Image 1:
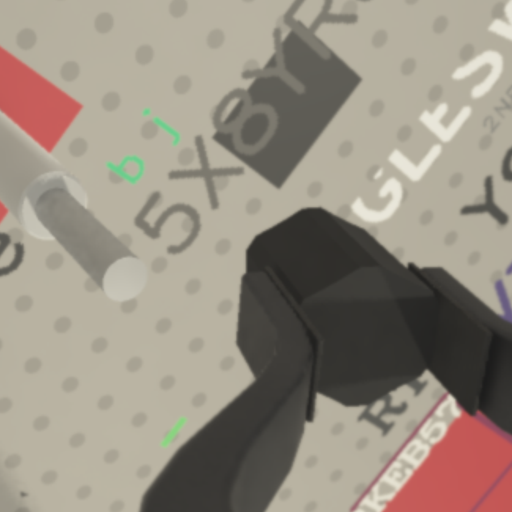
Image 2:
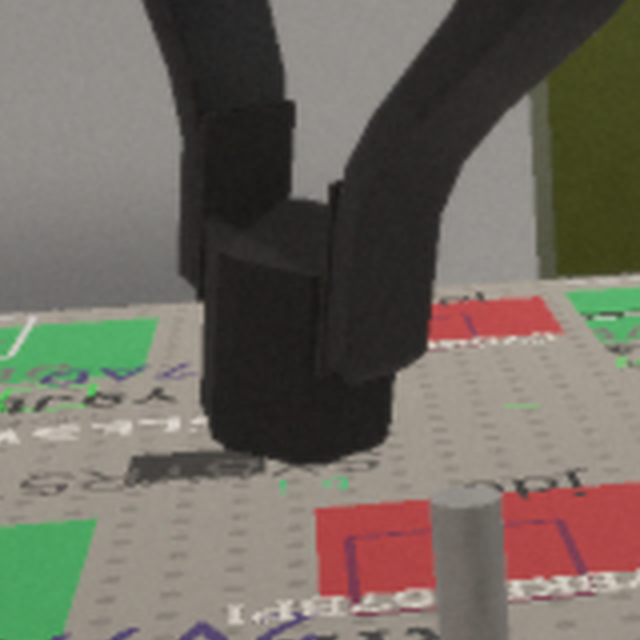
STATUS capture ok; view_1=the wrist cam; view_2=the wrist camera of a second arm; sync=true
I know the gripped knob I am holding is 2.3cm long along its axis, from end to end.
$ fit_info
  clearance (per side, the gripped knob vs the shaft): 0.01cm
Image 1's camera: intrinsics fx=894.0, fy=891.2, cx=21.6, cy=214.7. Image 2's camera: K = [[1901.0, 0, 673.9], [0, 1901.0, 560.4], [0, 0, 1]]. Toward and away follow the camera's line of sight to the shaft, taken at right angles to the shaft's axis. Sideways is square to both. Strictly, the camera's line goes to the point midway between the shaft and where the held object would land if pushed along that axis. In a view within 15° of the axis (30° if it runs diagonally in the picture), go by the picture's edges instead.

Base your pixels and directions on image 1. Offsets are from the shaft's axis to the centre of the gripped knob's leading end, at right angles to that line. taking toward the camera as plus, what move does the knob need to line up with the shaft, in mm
+24 mm

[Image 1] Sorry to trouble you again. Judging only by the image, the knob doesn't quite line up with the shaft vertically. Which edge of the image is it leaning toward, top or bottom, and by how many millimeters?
Top, 19 mm

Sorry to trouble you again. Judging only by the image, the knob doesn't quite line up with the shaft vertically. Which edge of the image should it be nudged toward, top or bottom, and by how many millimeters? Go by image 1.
Bottom, 19 mm

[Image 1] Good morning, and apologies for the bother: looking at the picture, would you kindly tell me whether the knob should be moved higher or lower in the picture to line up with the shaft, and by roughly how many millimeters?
Lower, by 19 mm

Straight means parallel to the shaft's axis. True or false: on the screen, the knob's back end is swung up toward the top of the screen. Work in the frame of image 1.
False

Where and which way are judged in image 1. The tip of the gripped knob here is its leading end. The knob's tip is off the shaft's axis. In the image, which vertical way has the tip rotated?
Up

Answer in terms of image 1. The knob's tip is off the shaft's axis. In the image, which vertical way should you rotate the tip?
Down

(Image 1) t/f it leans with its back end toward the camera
true

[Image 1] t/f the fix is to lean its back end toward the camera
false
